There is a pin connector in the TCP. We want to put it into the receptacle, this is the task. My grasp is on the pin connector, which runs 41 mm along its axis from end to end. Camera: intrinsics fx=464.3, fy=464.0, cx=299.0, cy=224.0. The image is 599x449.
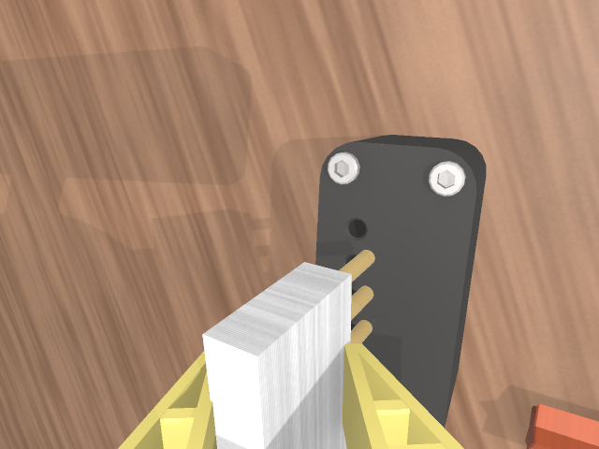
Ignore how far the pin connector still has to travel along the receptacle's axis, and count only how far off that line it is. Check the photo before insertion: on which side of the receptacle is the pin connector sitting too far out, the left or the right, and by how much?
The right, 5 mm
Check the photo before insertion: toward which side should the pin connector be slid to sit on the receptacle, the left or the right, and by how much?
The left, 5 mm
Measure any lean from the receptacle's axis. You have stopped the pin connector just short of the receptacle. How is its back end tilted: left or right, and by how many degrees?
Left, 8°
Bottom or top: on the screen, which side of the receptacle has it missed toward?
bottom
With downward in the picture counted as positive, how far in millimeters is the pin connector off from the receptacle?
+3 mm
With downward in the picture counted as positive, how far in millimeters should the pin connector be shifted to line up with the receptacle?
-3 mm
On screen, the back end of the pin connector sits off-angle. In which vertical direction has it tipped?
Down
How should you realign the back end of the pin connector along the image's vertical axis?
Tilt it up
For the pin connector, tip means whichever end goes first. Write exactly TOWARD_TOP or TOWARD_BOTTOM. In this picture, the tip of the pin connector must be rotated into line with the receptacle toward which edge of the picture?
TOWARD_BOTTOM
